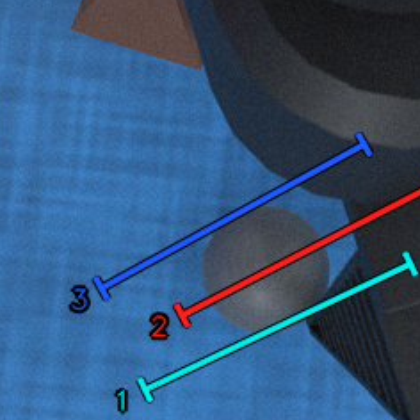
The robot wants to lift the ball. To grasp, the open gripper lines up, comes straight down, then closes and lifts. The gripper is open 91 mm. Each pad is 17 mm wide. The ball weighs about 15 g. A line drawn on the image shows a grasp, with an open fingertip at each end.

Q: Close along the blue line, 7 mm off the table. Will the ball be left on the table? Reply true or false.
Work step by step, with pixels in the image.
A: Open fingertips: (101, 288) and (364, 144)
Way in: clear.
The fingers overlap it by 25 mm from their tips.
They meet a corner or a slope.
That's too steep for friction to hold.
Answer: true
